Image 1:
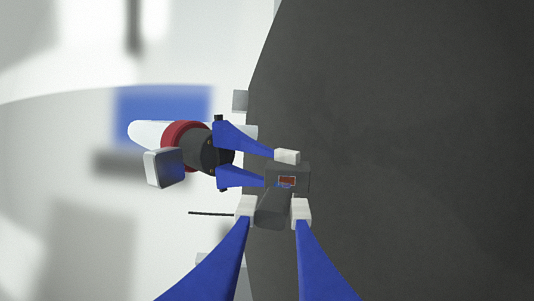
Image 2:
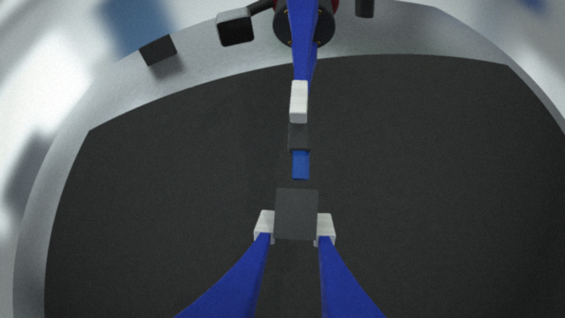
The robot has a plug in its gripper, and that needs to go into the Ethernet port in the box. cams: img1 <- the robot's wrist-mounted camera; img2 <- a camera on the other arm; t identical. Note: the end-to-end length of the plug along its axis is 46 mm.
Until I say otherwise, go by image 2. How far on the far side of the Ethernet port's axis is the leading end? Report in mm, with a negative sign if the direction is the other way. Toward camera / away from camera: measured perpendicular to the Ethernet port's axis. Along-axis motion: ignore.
-3
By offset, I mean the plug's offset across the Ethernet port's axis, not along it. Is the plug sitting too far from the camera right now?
No
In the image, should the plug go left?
Yes
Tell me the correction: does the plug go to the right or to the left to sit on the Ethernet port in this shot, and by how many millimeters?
To the left, 1 millimeter
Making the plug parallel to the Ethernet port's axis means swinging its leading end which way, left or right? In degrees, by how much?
left, 1.4°
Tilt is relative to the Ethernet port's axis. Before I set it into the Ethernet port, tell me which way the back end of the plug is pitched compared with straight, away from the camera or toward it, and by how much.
Toward the camera by 5.7°
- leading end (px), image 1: (283, 186)
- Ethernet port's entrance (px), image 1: (286, 180)
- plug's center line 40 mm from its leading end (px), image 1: (271, 214)
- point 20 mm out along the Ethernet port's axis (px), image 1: (285, 192)
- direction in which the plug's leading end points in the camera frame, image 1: [0.23, -0.22, 0.95]
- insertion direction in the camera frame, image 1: [0.13, -0.25, 0.96]
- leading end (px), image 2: (298, 179)
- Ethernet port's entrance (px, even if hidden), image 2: (295, 193)
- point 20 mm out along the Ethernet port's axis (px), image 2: (297, 158)
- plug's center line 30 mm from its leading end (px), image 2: (299, 127)
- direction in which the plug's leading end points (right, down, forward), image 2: [-0.04, 0.98, -0.19]
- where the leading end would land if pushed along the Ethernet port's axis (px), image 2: (298, 192)
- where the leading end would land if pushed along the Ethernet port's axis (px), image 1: (283, 182)
